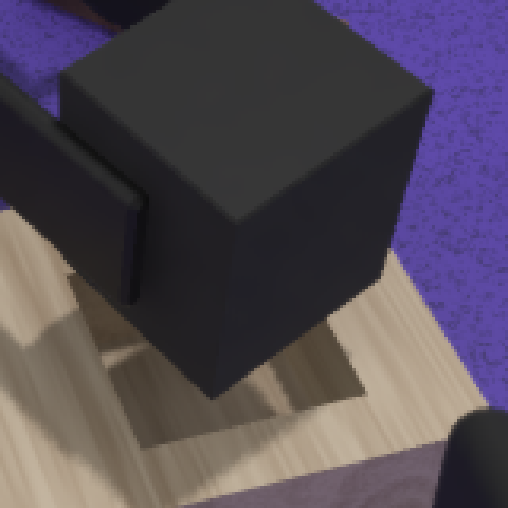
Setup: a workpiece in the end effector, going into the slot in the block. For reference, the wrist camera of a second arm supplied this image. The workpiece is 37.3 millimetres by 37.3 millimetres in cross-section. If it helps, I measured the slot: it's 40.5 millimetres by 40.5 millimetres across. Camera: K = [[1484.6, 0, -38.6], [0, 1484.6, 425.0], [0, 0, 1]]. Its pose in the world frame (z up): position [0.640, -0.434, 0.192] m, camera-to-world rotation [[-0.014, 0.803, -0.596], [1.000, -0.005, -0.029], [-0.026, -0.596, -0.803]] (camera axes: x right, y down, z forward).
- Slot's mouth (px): (211, 332)
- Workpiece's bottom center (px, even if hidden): (218, 269)
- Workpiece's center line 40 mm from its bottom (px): (241, 100)
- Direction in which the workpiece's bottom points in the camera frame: [0.07, 0.52, 0.85]
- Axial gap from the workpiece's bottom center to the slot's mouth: 1.50 cm
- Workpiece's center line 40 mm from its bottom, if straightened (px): (249, 82)
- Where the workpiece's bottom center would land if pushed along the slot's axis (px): (209, 328)
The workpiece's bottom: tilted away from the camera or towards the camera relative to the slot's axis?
Away
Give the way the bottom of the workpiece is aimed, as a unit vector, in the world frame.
[-0.09, 0.04, -1.00]
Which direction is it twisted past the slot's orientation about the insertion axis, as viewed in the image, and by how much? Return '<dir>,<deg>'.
counterclockwise,22
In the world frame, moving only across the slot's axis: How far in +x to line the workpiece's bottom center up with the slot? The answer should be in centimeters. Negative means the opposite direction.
+0.10
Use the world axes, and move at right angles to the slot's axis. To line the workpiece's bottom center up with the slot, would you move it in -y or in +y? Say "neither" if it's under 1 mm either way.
neither
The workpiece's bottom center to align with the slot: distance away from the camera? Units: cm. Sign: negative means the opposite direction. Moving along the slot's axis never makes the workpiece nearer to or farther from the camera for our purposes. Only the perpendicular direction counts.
-0.09
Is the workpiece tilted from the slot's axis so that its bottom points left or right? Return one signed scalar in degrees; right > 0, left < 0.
+1
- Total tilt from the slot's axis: 6°
